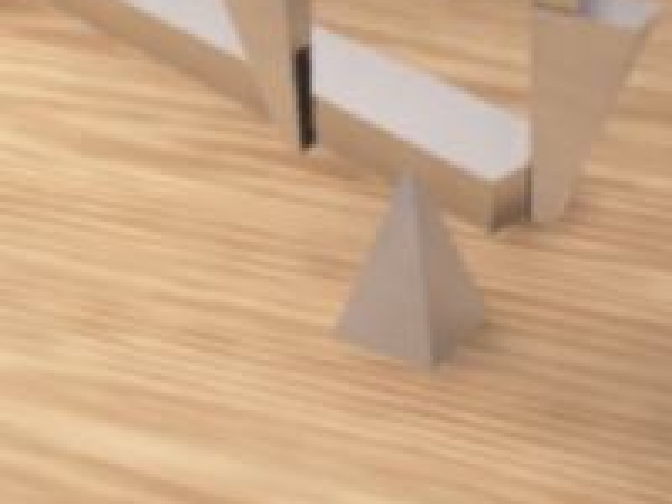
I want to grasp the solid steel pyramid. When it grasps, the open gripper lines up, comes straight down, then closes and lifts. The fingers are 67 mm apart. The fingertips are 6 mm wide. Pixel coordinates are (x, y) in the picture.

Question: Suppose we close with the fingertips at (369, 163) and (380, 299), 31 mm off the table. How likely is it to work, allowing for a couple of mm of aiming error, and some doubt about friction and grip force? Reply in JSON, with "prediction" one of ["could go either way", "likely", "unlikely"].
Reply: {"prediction": "unlikely"}
